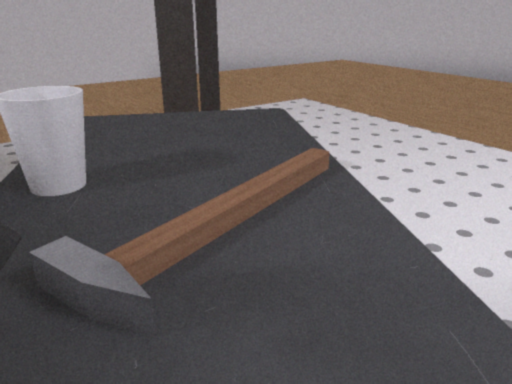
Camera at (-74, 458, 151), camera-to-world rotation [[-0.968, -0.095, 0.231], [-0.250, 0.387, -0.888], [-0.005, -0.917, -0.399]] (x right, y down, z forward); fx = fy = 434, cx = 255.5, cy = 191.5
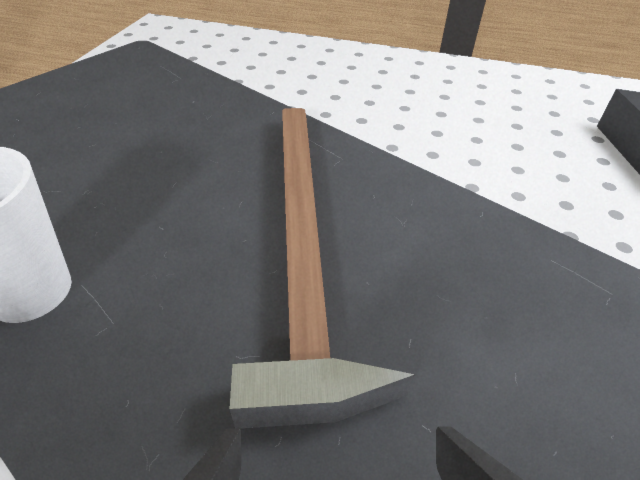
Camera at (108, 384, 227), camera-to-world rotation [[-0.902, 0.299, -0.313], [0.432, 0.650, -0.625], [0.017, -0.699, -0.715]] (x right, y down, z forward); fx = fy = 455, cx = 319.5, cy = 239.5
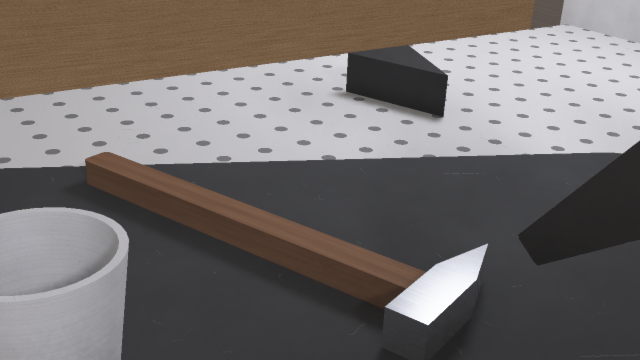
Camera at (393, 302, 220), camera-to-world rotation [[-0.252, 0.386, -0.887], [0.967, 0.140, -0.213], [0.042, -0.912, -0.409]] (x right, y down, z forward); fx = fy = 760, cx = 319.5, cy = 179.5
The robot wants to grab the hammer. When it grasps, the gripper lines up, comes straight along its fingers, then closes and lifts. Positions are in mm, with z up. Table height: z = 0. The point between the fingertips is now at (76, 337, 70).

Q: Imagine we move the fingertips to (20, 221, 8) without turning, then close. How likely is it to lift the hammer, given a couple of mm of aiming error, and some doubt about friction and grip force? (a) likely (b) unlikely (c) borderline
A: a
